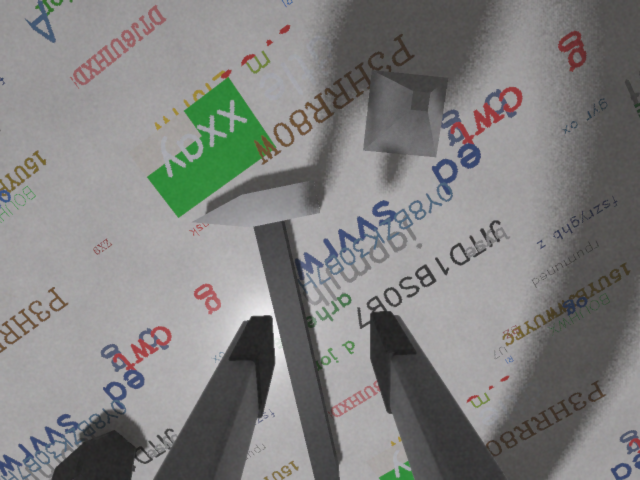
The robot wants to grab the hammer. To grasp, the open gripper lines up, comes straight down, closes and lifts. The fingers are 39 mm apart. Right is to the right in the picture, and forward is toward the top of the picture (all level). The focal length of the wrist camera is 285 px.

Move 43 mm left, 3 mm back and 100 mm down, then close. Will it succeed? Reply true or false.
false

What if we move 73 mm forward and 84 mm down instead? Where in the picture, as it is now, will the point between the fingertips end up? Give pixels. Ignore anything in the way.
(320, 169)

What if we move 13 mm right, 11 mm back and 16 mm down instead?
(348, 341)

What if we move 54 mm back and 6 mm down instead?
(321, 440)

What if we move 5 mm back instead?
(322, 350)
